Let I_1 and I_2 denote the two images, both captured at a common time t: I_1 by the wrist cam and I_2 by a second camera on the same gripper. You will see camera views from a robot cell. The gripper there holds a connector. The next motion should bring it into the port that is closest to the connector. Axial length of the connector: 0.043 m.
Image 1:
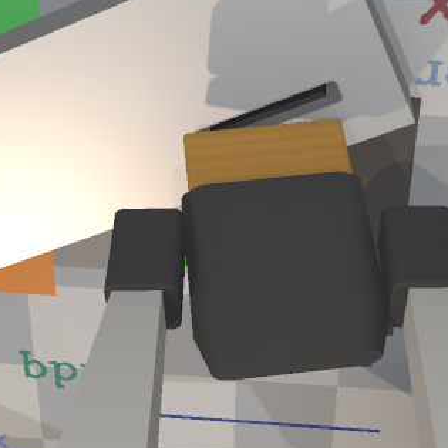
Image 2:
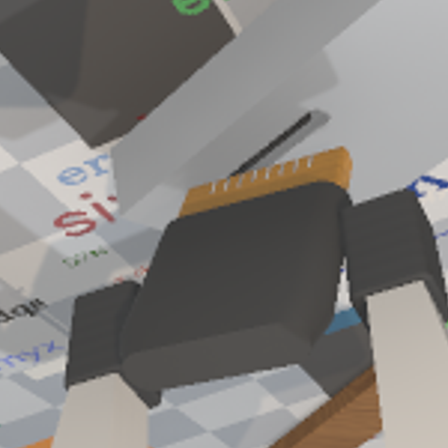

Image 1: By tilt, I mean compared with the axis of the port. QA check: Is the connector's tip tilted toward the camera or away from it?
The tip is tilted 28° toward the camera.
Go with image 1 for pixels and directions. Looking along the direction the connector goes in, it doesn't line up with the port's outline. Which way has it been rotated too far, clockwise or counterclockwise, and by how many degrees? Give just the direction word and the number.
clockwise 24
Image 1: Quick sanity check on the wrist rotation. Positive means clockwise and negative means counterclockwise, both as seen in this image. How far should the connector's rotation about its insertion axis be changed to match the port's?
-24°
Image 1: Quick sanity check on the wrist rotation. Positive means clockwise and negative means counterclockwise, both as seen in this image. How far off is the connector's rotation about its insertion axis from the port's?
24°
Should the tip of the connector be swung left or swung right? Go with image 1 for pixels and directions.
It should be swung right.
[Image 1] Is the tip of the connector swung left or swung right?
It's swung left.
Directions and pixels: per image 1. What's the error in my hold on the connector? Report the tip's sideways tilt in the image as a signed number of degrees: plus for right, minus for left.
-13°
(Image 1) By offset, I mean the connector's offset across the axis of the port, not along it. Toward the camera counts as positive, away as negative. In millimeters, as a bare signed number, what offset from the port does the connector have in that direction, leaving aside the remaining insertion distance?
-0.8
